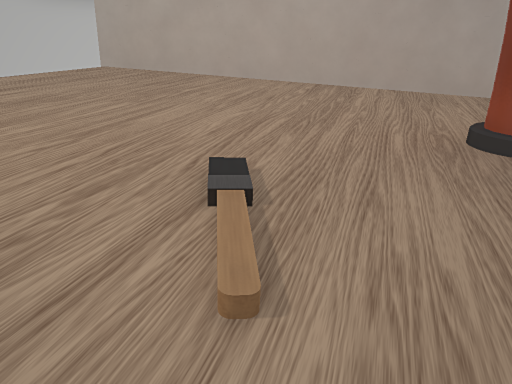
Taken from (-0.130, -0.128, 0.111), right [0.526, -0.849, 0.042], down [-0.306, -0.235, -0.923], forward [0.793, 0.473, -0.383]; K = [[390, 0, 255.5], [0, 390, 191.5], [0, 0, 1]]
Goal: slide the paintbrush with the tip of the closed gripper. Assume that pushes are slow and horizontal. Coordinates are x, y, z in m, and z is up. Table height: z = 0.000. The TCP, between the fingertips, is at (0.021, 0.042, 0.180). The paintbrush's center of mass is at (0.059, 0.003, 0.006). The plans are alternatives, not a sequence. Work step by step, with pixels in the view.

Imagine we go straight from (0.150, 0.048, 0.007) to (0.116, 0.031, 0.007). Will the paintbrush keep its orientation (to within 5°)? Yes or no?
Center of mass: (230, 203)
Path: (248, 155) to (243, 169)
The line of the push goes through the center of mass.
That leaves almost no lever to turn it.
Answer: Yes

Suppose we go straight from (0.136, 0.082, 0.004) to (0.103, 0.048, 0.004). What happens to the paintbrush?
Center of mass: (230, 203)
Path: (208, 155) to (216, 173)
The line of the push goes through the center of mass.
That leaves almost no lever to turn it.
Answer: It slides along with almost no turn.

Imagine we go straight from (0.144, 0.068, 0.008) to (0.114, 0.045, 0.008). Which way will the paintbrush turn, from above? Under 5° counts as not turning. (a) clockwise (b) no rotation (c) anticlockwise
Center of mass: (230, 203)
Path: (226, 152) to (227, 166)
The line of the push goes through the center of mass.
That leaves almost no lever to turn it.
Answer: b

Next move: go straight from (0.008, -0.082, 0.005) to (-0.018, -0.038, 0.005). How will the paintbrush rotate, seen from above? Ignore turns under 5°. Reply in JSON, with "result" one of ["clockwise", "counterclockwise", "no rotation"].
Center of mass: (230, 203)
Path: (320, 291) to (204, 287)
Looking along the push, its line passes 0.088 m left of the center of mass.
Pushing on the left turns it clockwise.
Answer: {"result": "clockwise"}
